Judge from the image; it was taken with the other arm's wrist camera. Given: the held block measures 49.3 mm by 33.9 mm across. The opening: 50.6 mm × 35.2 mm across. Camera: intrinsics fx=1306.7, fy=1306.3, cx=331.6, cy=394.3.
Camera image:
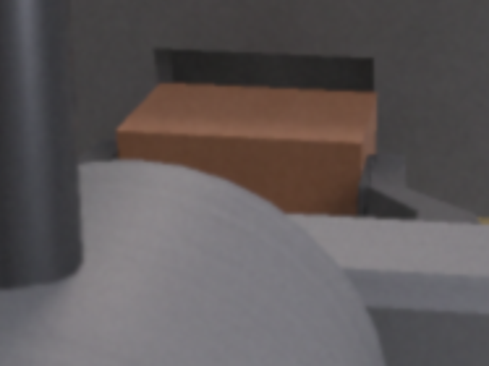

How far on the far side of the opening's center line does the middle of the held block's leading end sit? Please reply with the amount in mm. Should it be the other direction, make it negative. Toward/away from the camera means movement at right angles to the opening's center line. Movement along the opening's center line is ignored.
+3.5
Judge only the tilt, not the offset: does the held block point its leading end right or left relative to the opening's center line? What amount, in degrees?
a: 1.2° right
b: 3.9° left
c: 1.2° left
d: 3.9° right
d
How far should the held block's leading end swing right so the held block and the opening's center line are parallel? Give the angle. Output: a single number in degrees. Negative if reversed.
-3.9
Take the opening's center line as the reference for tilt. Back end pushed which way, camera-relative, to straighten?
Away from the camera.
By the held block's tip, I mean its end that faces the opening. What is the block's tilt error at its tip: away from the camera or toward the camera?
The tip is off by 13.8° away from the camera.
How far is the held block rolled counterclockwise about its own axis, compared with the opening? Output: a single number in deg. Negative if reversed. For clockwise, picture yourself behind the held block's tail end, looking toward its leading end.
0.0
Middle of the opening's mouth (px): (266, 122)
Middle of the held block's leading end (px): (268, 161)
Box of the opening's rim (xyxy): [153, 48, 374, 192]
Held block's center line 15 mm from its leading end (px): (258, 180)
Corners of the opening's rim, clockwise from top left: (153, 48), (374, 57), (372, 192), (166, 181)
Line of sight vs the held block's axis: 18.7°
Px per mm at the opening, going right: 4.3
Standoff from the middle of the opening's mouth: 10.4 mm
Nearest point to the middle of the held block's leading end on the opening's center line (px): (259, 144)
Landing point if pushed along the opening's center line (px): (274, 138)
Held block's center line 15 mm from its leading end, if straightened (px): (258, 196)
